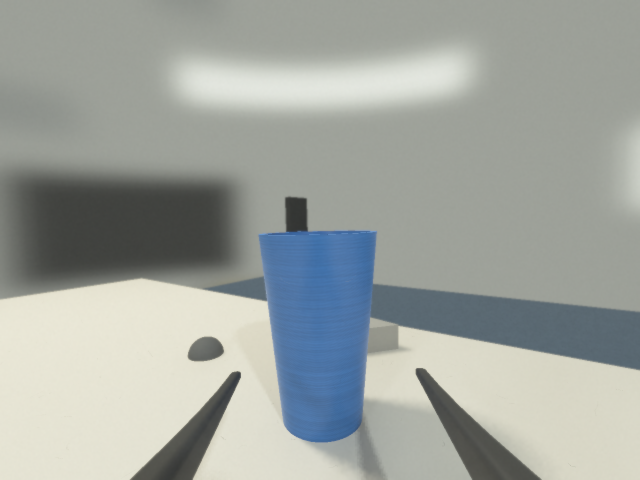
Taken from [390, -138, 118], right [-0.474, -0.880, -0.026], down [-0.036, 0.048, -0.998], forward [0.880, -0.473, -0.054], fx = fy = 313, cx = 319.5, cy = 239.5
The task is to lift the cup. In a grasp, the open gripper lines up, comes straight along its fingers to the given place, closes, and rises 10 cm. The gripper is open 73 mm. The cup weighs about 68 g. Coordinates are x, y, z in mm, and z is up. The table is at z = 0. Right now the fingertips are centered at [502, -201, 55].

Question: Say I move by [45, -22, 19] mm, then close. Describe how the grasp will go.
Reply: It's held firmly, and lifts cleanly.

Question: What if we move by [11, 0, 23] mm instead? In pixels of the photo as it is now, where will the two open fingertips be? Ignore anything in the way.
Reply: [233, 315] and [396, 311]

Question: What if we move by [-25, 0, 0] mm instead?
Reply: [258, 404] and [467, 400]

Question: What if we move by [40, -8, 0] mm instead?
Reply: [238, 340] and [372, 338]
